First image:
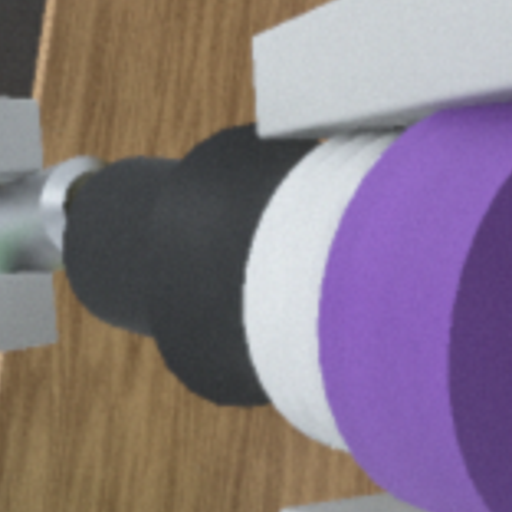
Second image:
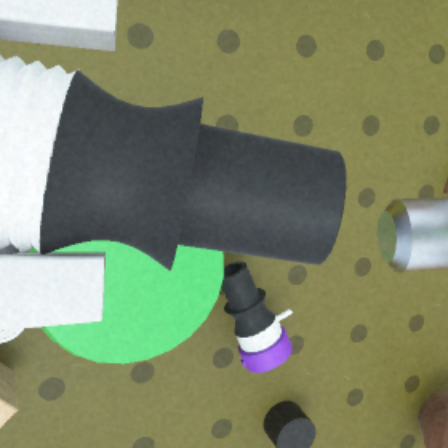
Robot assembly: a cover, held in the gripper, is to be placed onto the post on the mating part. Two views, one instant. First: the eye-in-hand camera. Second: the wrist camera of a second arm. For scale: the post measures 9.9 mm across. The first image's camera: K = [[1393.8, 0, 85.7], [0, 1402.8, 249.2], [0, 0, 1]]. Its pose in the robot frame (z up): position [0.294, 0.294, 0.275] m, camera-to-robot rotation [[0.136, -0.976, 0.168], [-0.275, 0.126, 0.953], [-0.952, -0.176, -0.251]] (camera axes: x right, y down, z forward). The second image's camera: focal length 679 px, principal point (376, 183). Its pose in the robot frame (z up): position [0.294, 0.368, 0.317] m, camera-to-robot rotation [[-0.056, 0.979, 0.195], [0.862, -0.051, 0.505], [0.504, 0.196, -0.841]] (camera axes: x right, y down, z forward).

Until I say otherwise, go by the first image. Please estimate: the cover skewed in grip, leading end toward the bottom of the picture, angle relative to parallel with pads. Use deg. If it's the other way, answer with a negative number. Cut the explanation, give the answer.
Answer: -8
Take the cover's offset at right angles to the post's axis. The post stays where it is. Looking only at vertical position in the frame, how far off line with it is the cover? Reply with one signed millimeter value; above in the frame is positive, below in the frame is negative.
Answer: -3.9 mm
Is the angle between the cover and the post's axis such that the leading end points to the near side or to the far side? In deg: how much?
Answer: 0°
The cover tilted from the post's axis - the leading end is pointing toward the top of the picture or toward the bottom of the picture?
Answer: up
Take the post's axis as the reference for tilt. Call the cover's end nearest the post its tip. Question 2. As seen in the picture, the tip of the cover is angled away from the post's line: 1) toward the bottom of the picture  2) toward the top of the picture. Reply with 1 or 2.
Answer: 2
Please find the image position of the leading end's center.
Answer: (137, 242)
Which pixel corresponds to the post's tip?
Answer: (97, 207)
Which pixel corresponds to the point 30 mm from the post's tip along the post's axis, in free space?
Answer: (274, 155)
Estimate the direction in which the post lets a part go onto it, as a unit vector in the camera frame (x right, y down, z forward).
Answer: [-0.42, 0.10, 0.90]
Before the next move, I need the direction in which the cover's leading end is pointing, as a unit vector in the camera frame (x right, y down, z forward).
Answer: [-0.47, -0.10, 0.88]
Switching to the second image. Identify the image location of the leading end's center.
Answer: (328, 208)
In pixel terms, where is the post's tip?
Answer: (386, 236)
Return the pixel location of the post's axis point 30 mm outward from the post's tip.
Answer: (151, 248)
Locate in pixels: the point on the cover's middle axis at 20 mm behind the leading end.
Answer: (169, 180)
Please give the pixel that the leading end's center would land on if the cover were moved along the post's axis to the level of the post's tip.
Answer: (386, 205)
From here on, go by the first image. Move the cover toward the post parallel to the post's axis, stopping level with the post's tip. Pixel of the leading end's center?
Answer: (97, 251)
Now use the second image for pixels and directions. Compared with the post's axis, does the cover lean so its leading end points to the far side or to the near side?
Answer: near side
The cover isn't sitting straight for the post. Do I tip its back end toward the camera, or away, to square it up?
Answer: Toward
